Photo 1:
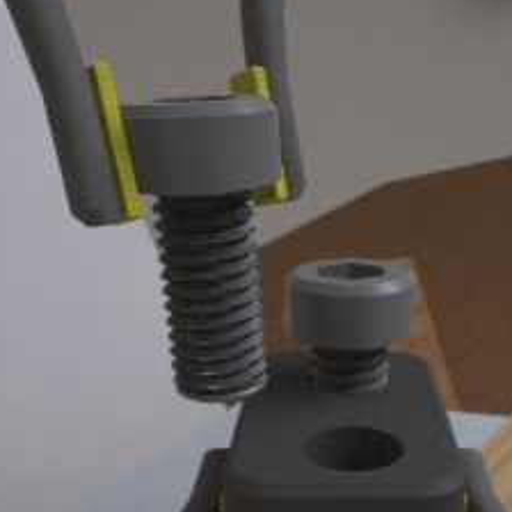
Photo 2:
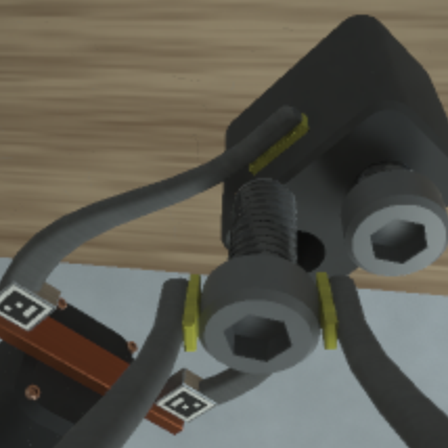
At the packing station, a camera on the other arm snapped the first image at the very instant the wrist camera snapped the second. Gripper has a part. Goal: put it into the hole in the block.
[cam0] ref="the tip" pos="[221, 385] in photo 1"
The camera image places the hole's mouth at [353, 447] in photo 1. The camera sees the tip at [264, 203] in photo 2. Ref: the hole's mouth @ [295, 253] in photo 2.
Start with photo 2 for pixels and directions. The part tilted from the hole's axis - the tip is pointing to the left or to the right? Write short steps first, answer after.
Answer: Tip at [264, 203]
30 mm back along its center line: [260, 286]
If it were straight, that would be at [267, 286]
The difference has a component of 6.5 px to the left
At about 4.62 px/mm, that's 6.5 / 4.62 = 1.4 mm
Its rear end leans asin(1.4 / 30) = 3° that way, so its tip points to the right
Answer: Right
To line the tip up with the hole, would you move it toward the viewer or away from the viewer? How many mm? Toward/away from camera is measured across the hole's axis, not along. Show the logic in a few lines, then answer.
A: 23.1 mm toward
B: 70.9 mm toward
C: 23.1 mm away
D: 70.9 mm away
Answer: Photo 2: tip at [264, 203], hole at [295, 253]
Photo 1: tip at [221, 385], hole at [353, 447]
Let g be the gap along the axis, d the offset away from photo 2's camera, and s the offset to the right in photo 2
s ≈ -7.3 mm
In photo 2 it looks -13.1 mm out along the axis: 0.66 g + 0.76 d + 0.02 s = -13.1
In photo 1 it looks 10.3 mm out along the axis: 0.9 g - 0.28 d + 0.34 s = 10.3
Solving: g = 7.0 mm, d = -23.1 mm
Answer: C
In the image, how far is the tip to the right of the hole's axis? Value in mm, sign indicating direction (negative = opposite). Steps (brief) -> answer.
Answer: Tip at [264, 203], hole at [295, 253]
Gap along the axis ≈ 7.0 mm
Pushed straight in, it lands at [264, 186]
Its miss has a component of 27.4 px to the left
Scale that way ≈ 3.76 px/mm
Offset = 27.4 / 3.76 = 7.3 mm
Answer: -7.3
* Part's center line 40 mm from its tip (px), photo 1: [195, 137]
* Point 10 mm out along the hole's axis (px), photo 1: [353, 390]
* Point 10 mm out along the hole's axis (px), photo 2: [297, 278]
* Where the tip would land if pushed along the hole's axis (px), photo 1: [224, 422]
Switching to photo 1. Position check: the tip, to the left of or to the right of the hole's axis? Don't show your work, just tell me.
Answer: Left
